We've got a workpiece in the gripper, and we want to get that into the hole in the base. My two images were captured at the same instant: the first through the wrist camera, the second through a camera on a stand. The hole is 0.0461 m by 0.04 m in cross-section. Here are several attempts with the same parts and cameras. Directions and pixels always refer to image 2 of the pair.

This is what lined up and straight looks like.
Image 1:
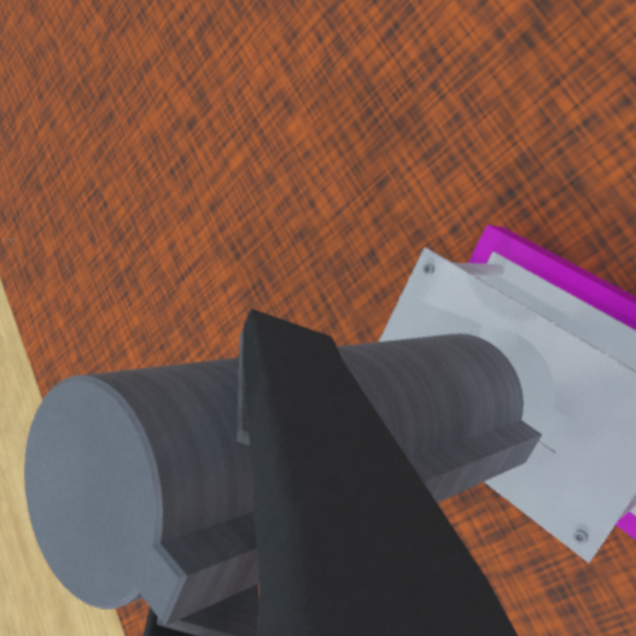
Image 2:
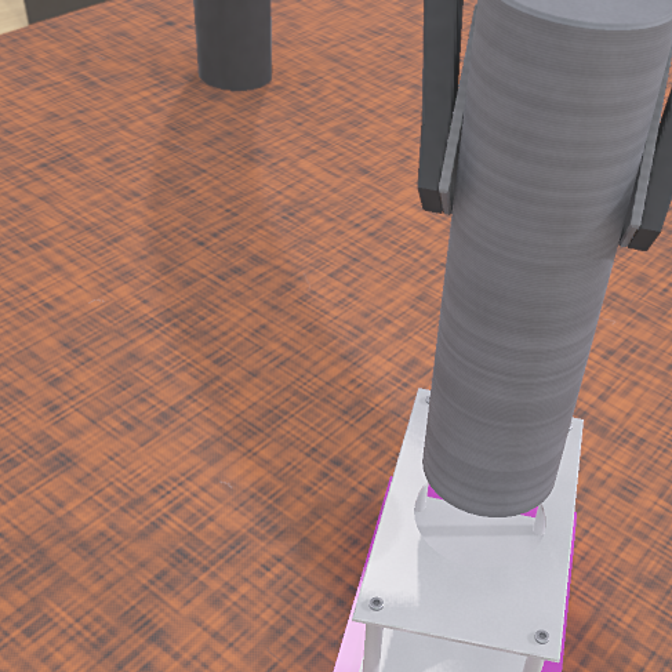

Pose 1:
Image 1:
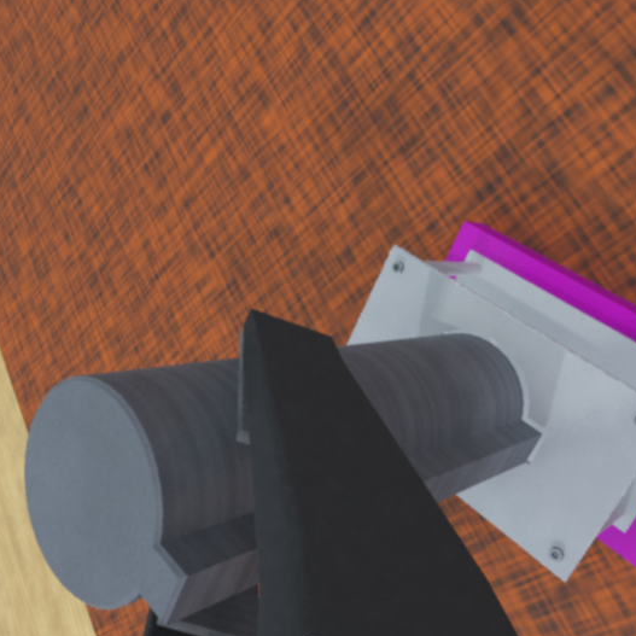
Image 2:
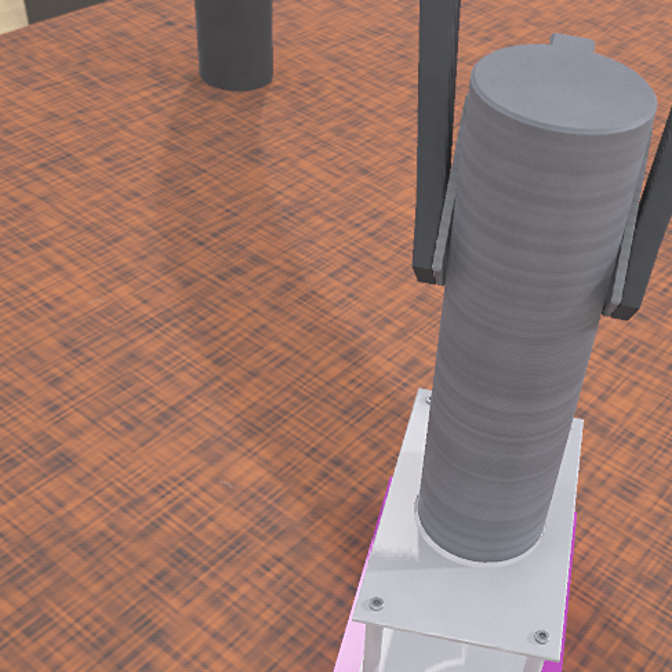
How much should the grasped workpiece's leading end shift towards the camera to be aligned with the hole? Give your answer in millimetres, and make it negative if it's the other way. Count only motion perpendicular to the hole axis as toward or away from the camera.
0.0
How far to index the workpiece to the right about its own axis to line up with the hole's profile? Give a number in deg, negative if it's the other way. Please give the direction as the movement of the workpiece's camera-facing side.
0
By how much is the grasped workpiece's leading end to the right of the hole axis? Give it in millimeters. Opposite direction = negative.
+0.3
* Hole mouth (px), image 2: (480, 514)

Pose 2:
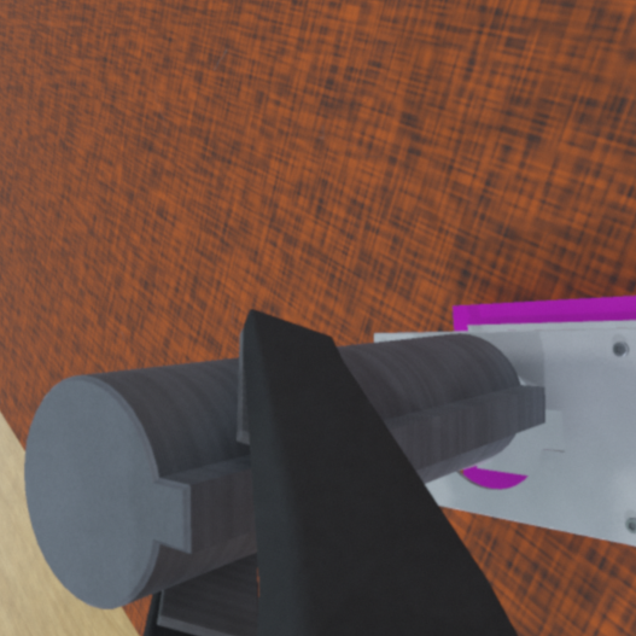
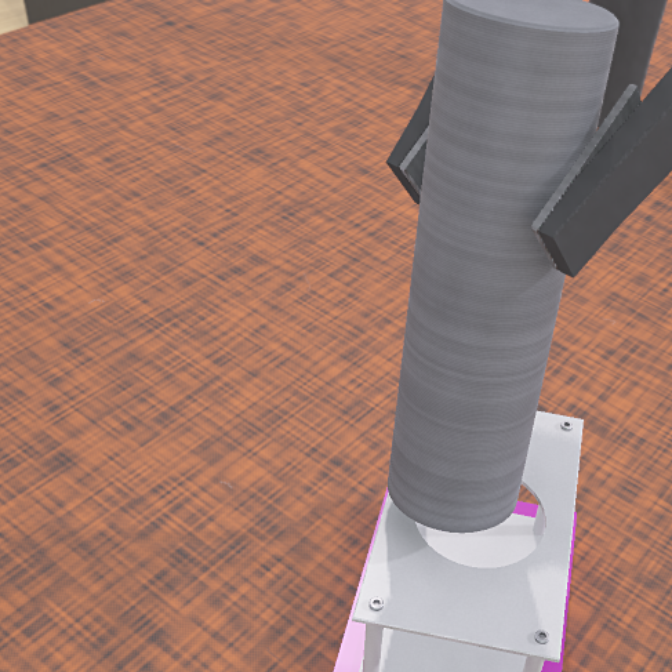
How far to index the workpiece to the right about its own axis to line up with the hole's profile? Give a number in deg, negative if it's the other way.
+3
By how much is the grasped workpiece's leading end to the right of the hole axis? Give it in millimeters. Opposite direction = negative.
-9.3
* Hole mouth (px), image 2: (480, 514)

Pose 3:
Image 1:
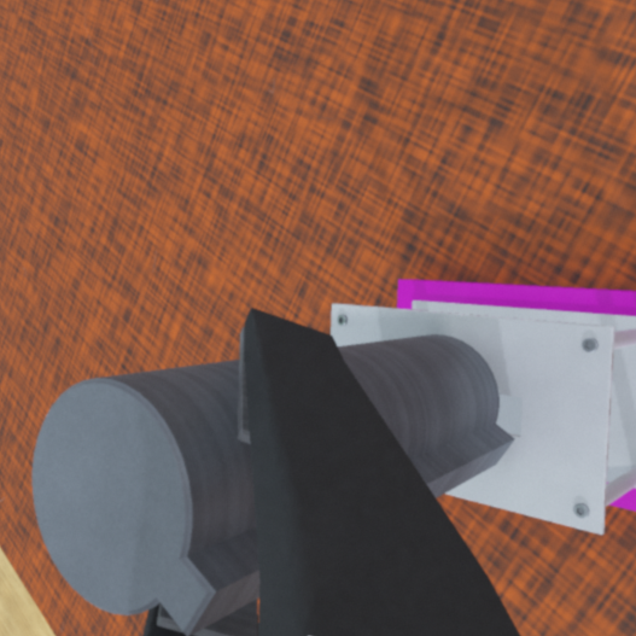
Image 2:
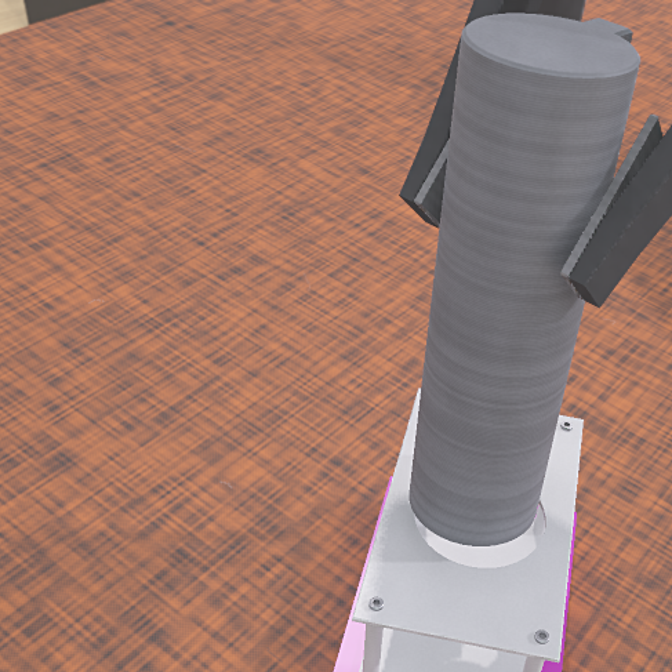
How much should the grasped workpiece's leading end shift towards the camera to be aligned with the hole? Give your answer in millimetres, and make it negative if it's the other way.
+1.2
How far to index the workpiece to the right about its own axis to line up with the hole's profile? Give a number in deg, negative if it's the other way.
+31
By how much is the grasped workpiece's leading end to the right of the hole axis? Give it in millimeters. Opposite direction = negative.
-2.9
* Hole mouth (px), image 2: (480, 514)

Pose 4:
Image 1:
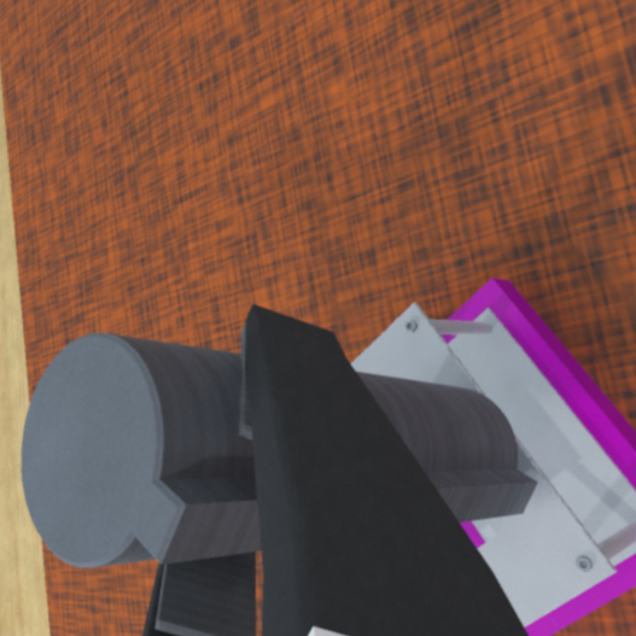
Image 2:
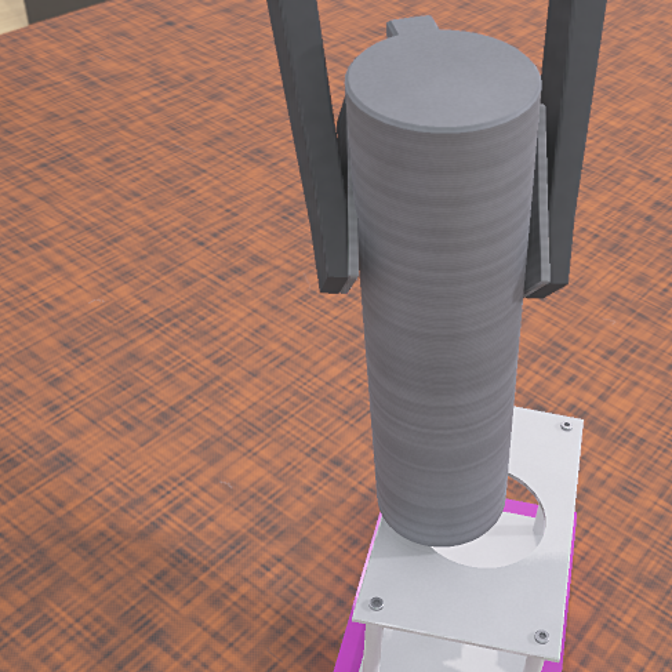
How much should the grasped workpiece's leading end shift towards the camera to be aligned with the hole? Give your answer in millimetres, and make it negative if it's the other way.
+1.6
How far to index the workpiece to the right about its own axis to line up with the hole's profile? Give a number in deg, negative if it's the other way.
-27
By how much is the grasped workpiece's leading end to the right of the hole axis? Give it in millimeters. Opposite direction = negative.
-12.4
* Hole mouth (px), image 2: (480, 514)

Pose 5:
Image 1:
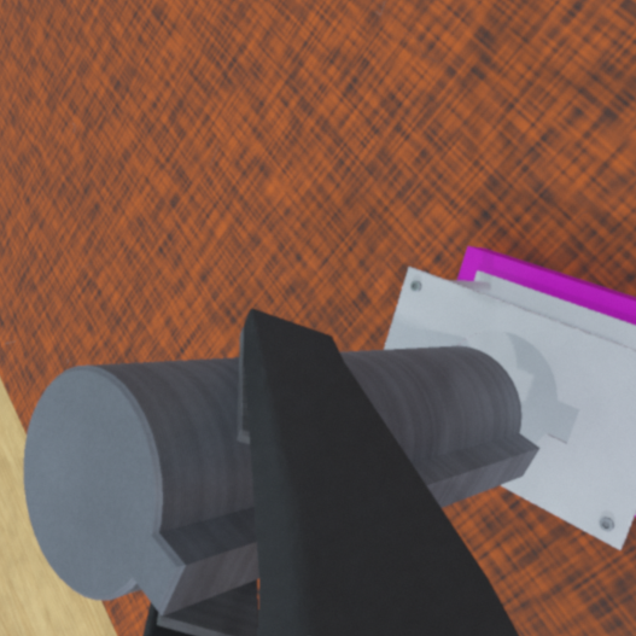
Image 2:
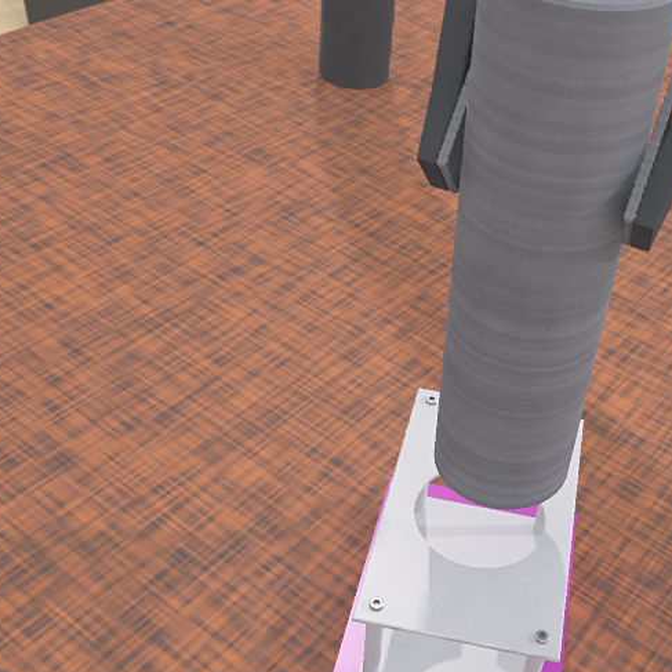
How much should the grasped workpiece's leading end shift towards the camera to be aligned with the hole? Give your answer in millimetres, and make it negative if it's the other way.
+0.9
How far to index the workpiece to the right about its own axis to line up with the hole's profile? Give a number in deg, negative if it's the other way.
+10
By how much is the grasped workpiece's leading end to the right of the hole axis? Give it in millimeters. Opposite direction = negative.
+2.9
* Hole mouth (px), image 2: (480, 514)
